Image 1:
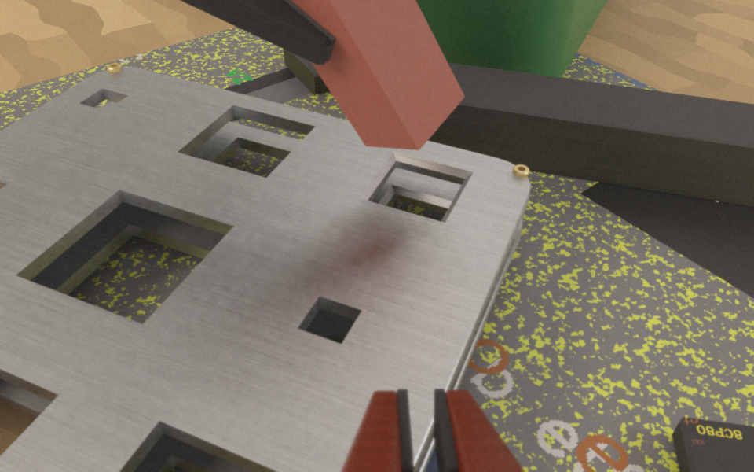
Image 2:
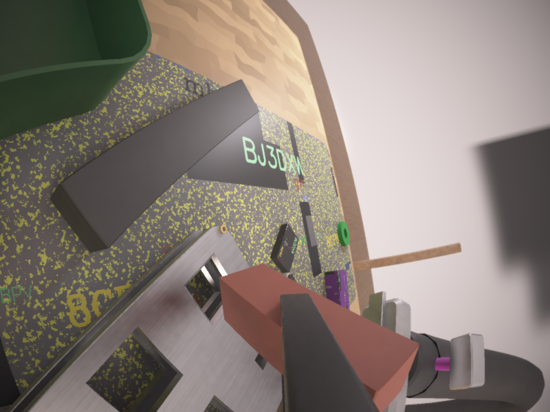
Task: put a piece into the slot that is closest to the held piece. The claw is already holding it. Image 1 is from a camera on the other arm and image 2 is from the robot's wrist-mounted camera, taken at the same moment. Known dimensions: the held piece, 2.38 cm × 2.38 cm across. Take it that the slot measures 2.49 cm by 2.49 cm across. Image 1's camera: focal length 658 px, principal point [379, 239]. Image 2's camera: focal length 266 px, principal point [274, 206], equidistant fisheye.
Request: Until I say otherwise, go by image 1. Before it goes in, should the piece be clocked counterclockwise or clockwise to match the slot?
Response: counterclockwise
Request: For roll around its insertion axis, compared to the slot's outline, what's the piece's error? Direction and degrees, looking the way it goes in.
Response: Clockwise 19°
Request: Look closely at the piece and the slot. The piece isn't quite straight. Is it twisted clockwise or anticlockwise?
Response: clockwise
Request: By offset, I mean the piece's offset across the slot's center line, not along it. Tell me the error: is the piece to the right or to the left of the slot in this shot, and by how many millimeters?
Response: To the left, 2.2 millimeters
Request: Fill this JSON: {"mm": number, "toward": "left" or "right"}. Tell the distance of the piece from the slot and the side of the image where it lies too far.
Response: {"mm": 2.2, "toward": "left"}
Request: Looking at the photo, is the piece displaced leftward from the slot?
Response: Yes
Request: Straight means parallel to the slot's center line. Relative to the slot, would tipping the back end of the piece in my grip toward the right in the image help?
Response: Yes
